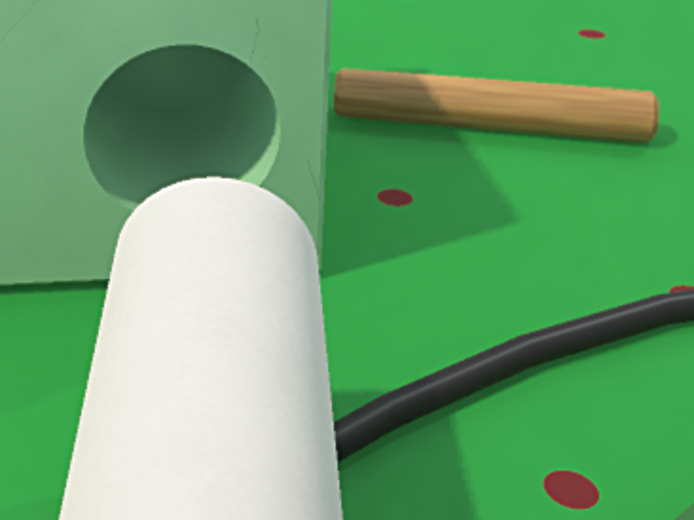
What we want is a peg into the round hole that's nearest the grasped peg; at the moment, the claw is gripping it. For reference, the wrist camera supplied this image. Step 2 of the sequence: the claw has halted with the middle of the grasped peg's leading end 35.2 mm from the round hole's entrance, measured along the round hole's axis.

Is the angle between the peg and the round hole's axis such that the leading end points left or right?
right

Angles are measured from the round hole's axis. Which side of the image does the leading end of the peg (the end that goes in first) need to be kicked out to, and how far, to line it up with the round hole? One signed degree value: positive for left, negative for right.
8°
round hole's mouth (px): (182, 136)
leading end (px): (215, 266)
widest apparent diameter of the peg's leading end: 202 px
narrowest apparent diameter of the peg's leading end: 170 px
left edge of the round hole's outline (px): (85, 153)
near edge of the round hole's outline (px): (165, 46)
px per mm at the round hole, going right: 6.6
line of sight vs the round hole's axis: 27°
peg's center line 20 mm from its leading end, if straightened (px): (236, 373)
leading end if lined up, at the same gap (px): (204, 266)
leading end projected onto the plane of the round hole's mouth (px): (191, 136)
